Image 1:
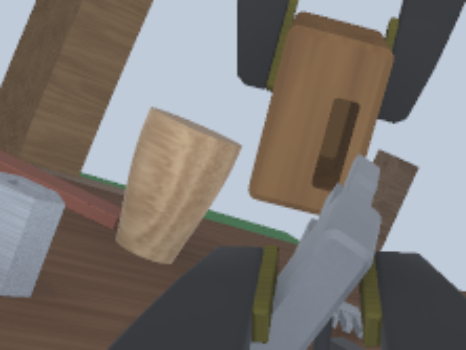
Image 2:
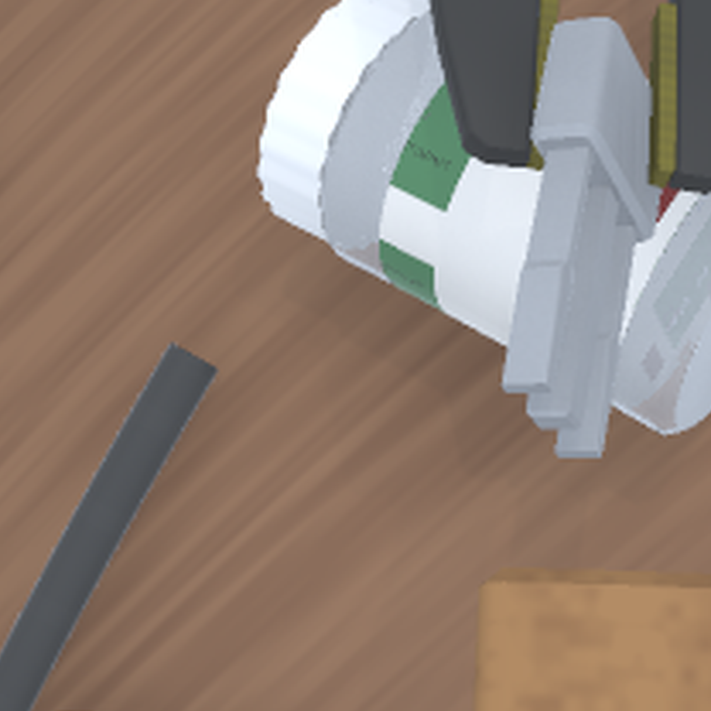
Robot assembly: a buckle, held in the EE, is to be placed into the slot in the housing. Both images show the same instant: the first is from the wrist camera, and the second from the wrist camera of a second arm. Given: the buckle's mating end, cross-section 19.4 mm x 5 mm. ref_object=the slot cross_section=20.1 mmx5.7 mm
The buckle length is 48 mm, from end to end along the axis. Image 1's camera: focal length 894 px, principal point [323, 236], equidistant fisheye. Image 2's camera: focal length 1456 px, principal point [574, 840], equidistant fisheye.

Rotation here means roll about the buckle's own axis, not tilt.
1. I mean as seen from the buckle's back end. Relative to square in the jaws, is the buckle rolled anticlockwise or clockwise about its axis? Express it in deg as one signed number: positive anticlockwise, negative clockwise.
-32
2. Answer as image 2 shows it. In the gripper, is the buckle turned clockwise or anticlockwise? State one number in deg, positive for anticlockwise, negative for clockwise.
+32
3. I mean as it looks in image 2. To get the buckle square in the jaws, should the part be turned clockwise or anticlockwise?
Clockwise
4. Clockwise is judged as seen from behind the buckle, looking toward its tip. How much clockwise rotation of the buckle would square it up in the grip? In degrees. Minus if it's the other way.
-32
